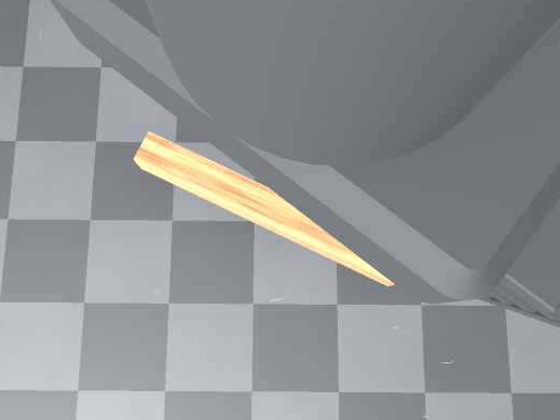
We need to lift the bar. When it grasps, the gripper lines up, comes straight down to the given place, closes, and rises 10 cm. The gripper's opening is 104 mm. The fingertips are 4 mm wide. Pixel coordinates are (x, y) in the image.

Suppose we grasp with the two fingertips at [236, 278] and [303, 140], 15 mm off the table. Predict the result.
It's held firmly, and lifts cleanly.
